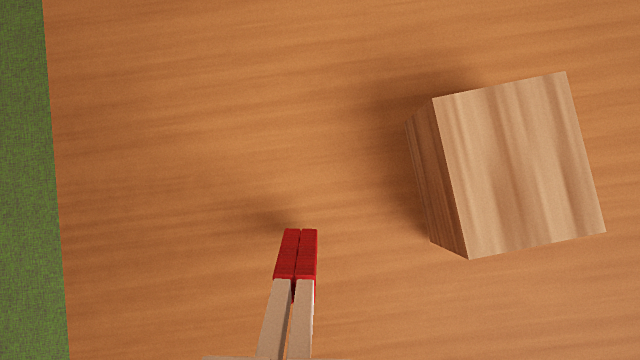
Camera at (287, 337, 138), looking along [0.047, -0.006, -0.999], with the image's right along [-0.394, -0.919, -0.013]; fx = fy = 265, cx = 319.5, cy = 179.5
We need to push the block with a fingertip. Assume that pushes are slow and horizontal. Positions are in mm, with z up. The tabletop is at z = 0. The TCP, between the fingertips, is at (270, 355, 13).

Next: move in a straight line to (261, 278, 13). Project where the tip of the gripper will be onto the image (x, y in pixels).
(460, 193)

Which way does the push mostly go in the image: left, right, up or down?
right

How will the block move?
It slides, and turns counterclockwise by about 10° (seen from above).
